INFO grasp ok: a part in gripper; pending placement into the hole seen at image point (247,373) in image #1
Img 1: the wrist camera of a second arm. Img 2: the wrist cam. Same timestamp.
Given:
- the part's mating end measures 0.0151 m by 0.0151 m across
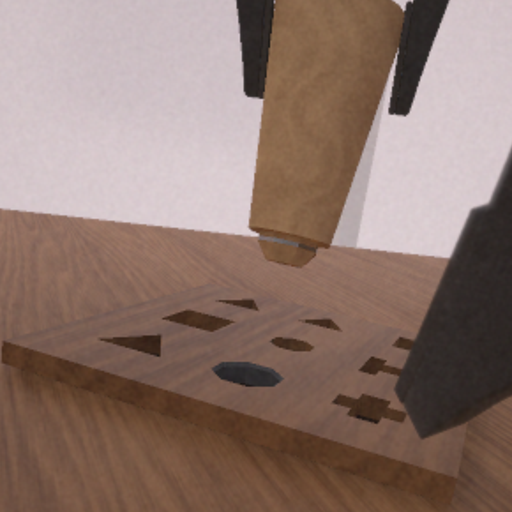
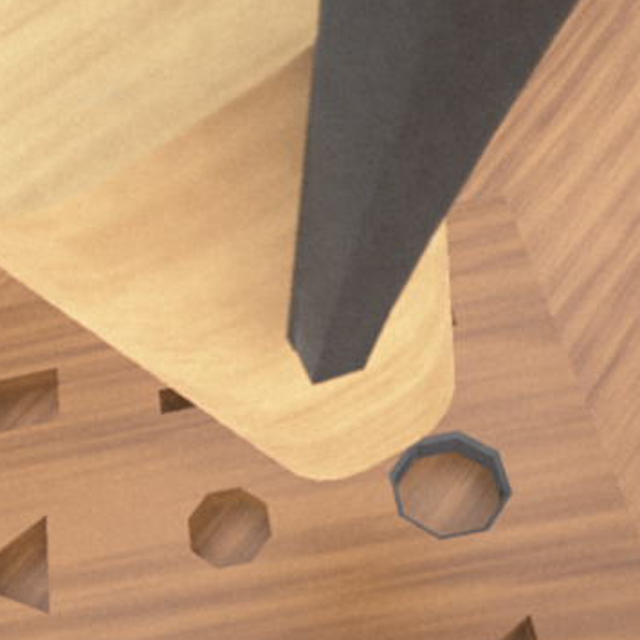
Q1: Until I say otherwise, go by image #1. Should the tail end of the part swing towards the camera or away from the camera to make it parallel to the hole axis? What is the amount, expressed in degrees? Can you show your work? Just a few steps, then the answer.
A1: If it were straight, the part would be seen about 81° from end-on
It's seen about 93° from end-on
Its tail end leans 93 - 81 = 12° away from the camera, so its tip points towards the camera
So: Towards, 12°
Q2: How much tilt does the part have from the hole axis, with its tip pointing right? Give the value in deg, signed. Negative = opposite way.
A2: -4
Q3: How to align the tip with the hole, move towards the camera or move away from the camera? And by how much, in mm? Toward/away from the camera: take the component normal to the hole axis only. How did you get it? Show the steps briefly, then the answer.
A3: Image #1: tip at (283, 263), hole at (247, 373)
Image #2: tip at (362, 410), hole at (449, 483)
Let g be the gap along the axis, d the offset away from image #1's camera, and s the offset to the right in image #1
s ≈ 4.6 mm
In image #1 it looks 29.6 mm out along the axis: 0.94 g + 0.33 d - 0.01 s = 29.6
In image #2 it looks -11.7 mm across the axis (right is positive): -0.76 d - 0.65 s = -11.7
Solving: g = 27.5 mm, d = 11.5 mm
So: Towards, 11.5 mm
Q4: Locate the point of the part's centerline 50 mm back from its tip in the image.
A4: (327, 73)
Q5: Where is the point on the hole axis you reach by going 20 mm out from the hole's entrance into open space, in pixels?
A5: (259, 297)
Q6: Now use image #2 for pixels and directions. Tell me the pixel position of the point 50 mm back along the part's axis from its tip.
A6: (203, 131)
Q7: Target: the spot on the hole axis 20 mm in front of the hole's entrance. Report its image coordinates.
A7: (457, 422)
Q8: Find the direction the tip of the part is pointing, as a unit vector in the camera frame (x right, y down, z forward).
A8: [0.37, 0.39, 0.84]
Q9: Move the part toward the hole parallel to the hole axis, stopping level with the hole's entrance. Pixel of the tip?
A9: (369, 495)
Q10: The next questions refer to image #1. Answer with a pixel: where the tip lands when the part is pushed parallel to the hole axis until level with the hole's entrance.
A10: (267, 362)
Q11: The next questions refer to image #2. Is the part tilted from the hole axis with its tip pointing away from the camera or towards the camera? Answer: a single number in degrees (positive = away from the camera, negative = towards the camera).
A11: 3
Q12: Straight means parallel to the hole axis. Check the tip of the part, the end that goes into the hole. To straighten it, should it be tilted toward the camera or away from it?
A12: Toward the camera
